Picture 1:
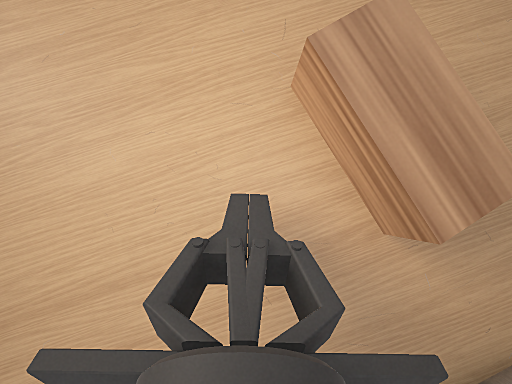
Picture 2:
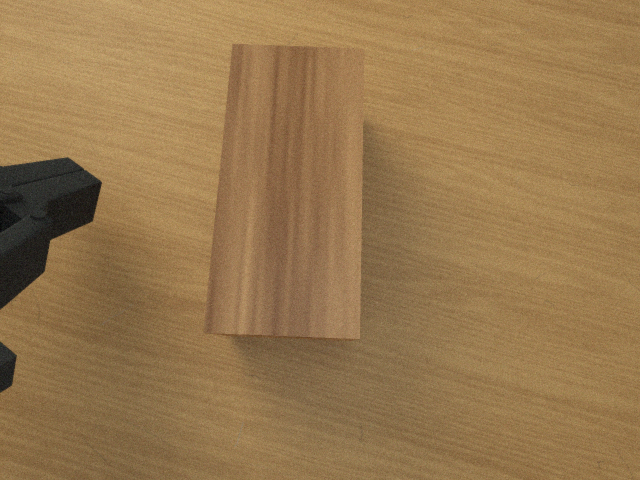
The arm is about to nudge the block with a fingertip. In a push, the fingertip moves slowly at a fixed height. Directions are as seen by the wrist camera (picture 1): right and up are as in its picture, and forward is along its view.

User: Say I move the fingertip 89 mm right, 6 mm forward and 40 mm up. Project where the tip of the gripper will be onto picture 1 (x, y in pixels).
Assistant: [398, 141]

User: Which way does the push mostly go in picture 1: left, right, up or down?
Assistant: right

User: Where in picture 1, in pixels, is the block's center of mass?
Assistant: [390, 126]

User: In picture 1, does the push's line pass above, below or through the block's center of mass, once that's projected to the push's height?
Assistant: Below it

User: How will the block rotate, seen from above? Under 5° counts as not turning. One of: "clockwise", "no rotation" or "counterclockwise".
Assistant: counterclockwise

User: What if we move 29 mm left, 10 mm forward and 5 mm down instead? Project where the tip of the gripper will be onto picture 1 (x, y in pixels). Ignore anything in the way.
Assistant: [201, 215]

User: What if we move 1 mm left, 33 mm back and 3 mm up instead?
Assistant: [244, 207]
